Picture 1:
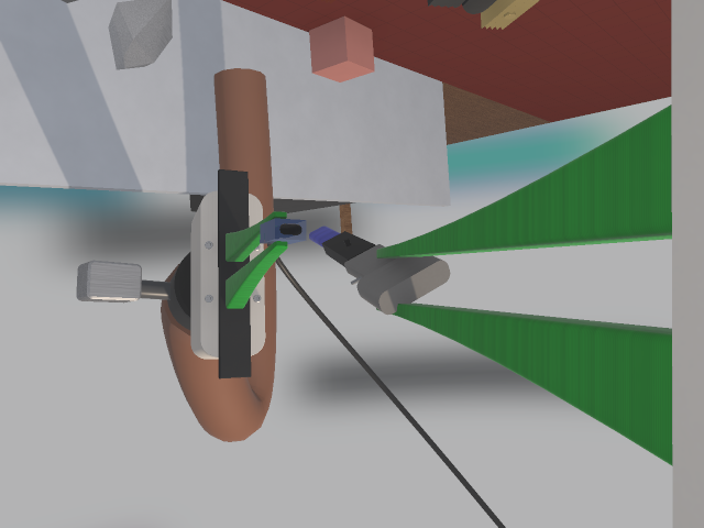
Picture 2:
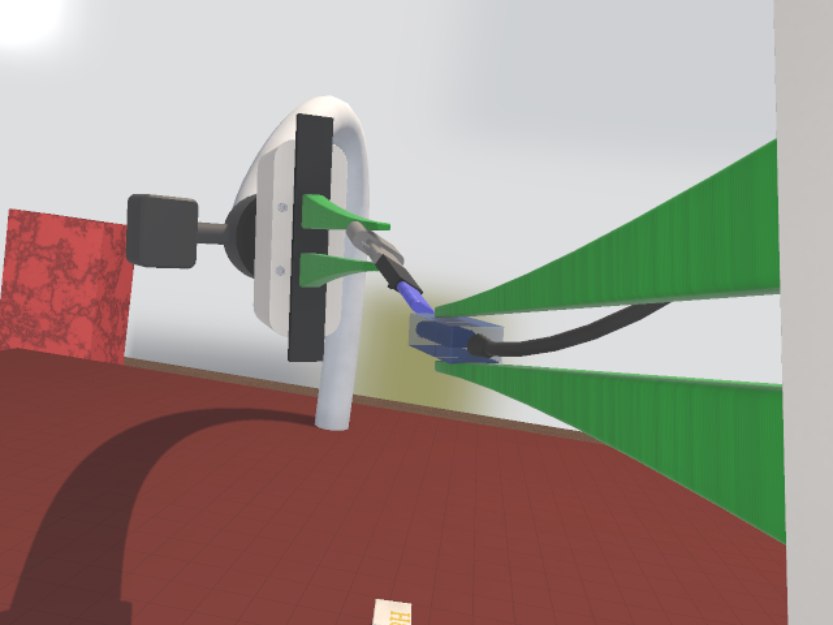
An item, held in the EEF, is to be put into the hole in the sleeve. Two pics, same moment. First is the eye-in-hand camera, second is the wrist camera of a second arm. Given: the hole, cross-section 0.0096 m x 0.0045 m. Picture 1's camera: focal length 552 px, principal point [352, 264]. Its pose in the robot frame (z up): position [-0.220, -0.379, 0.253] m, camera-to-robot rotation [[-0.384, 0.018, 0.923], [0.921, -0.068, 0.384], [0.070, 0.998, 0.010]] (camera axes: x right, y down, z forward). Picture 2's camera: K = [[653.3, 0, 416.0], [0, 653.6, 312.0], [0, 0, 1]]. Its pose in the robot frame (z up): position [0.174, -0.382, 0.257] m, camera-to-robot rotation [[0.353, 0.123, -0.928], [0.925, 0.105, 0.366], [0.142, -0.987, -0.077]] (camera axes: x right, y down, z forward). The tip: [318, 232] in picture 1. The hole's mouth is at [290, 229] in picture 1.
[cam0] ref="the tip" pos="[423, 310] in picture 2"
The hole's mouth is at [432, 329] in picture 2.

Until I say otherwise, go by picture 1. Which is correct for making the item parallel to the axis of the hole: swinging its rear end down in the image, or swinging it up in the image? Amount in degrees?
16° up

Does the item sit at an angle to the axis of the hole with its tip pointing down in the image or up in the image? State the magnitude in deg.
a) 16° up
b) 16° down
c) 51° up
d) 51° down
a

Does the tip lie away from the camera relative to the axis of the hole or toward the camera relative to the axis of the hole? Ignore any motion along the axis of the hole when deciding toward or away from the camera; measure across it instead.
away

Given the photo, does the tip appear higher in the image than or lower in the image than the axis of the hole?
lower

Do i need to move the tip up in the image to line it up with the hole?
yes

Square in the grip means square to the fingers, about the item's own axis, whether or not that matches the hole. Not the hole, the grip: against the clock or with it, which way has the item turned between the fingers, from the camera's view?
against

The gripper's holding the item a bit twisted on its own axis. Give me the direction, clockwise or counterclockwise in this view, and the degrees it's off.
Counterclockwise, 30°

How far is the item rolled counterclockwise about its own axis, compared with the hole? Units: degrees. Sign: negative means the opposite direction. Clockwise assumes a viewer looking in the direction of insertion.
+30

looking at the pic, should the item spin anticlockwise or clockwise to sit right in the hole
clockwise
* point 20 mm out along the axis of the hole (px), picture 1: [305, 224]
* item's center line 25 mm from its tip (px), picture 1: [343, 247]
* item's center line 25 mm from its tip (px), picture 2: [402, 282]
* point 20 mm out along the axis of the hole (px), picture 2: [407, 320]
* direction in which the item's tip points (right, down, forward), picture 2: [0.28, 0.38, -0.88]
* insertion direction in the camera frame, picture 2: [0.35, 0.11, -0.93]
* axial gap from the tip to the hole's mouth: 21 mm
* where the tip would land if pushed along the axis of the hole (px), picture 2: [450, 318]
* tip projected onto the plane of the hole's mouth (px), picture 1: [302, 237]
